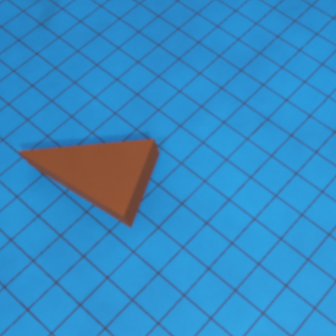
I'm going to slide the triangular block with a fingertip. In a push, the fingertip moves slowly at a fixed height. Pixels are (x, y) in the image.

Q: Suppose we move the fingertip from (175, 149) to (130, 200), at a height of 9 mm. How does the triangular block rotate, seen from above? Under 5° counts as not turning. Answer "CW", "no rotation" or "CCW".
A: CW
